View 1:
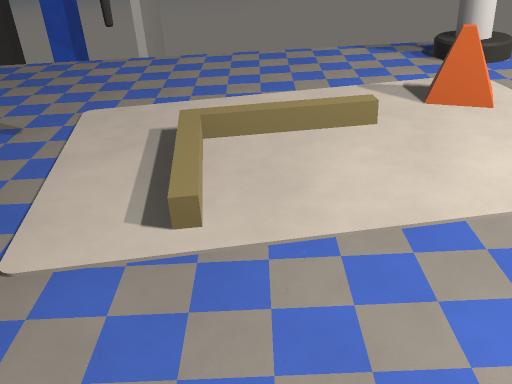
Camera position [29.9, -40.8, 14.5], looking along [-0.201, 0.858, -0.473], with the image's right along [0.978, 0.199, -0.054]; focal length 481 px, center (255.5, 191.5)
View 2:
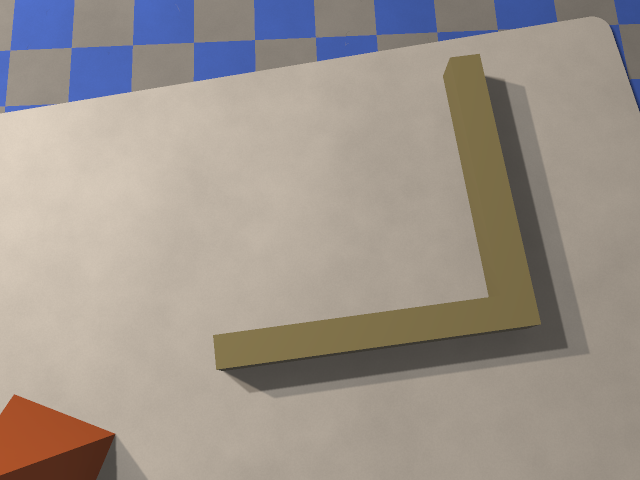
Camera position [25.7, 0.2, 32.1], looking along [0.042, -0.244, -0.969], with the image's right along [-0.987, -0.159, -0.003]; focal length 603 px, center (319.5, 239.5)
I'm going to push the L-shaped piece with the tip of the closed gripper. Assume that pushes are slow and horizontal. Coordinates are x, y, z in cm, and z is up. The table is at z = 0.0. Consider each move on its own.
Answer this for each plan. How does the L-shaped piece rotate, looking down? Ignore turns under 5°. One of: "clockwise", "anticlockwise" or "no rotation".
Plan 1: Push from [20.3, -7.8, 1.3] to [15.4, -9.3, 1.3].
no rotation
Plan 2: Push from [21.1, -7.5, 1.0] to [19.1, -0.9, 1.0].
no rotation
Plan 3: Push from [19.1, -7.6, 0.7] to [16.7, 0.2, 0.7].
clockwise
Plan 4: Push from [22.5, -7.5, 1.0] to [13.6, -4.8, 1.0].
no rotation
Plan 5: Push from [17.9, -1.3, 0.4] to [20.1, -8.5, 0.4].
anticlockwise
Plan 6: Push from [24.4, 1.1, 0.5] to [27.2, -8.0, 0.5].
clockwise
